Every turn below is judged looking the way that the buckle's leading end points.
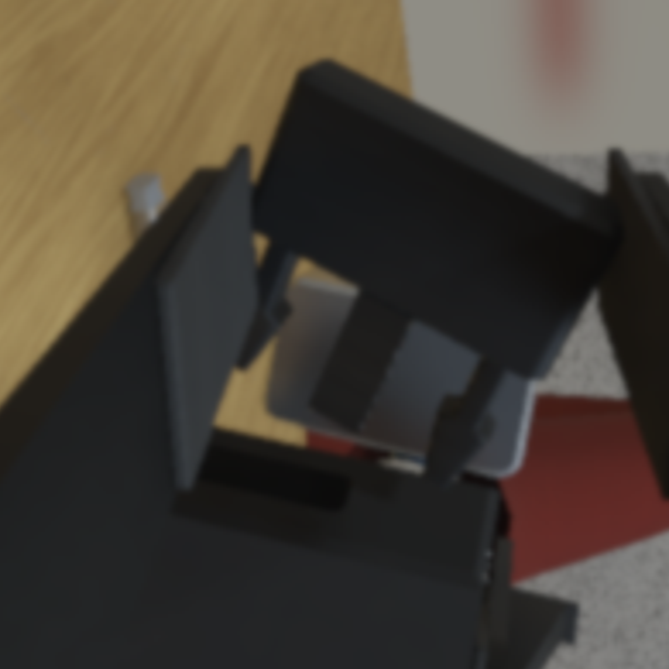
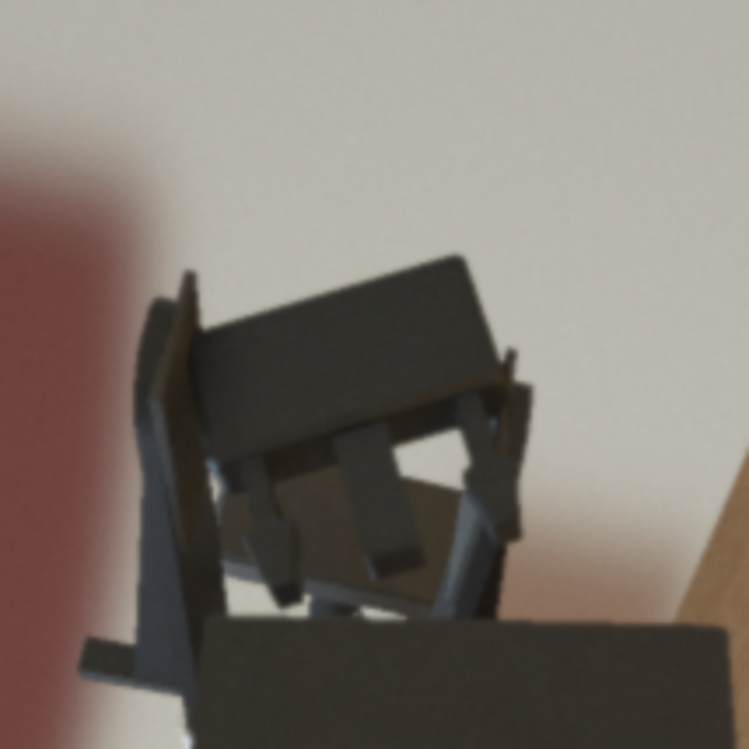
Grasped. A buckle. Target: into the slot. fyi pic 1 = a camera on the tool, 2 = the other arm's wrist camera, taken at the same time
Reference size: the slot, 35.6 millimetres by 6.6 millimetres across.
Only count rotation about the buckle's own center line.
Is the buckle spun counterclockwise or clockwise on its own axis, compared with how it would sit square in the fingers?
clockwise
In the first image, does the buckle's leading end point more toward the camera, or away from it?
away
